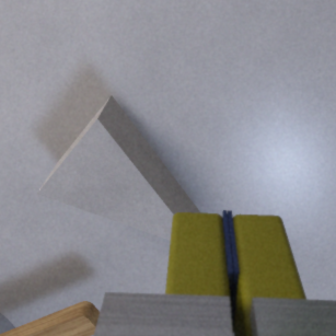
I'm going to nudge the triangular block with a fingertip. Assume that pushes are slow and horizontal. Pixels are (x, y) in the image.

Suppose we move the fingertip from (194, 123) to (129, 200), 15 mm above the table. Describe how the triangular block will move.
It slides, and turns clockwise by about 35° (seen from above).
